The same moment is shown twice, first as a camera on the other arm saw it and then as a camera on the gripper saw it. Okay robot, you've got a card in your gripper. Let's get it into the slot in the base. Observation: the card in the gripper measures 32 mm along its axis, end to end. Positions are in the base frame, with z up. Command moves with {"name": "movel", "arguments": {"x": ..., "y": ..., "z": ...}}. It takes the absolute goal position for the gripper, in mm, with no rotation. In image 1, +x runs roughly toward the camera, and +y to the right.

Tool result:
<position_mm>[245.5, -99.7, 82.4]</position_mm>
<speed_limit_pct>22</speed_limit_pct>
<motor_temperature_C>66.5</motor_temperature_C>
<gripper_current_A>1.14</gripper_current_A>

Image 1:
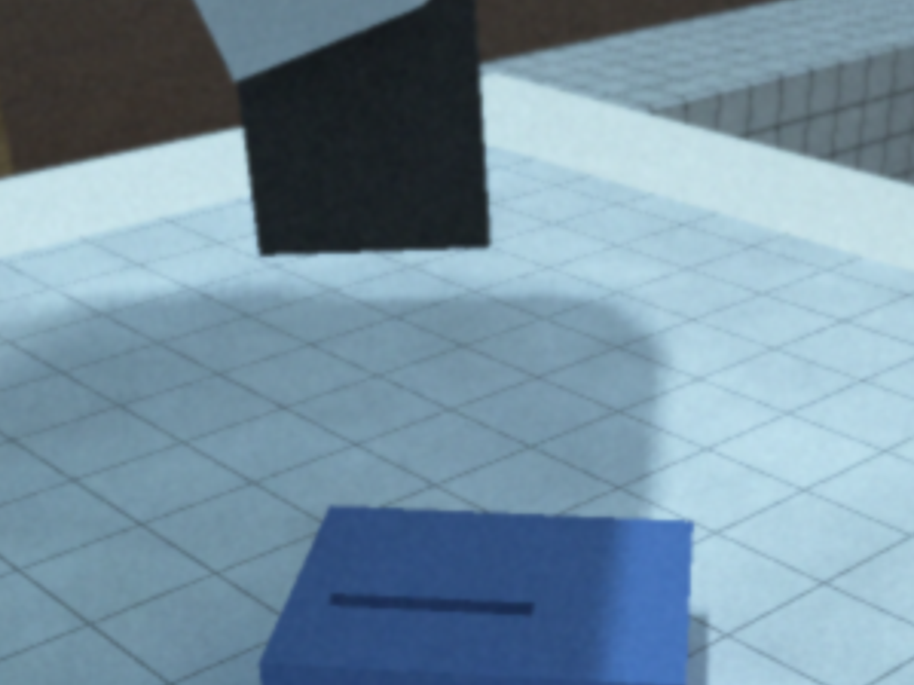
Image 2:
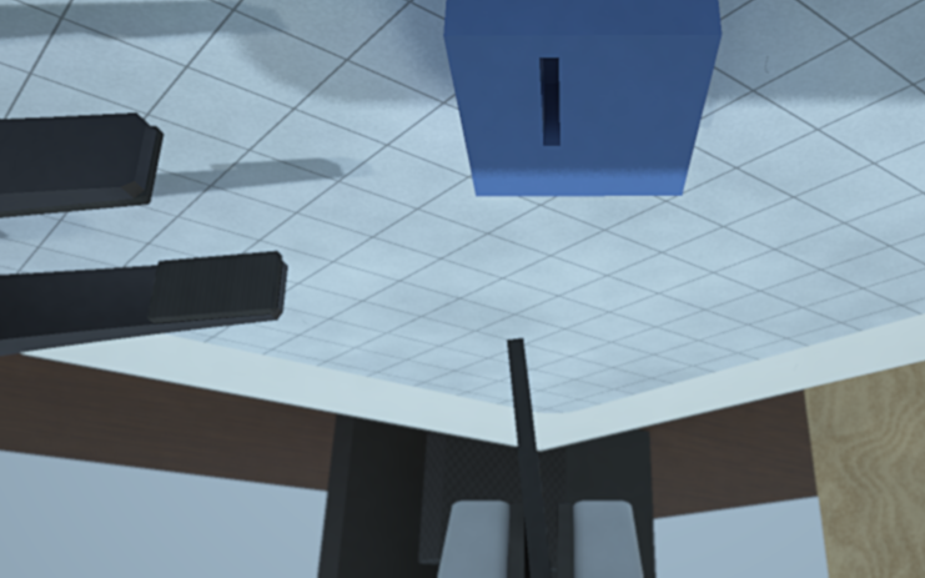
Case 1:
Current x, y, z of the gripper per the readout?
[245.5, -99.7, 82.4]
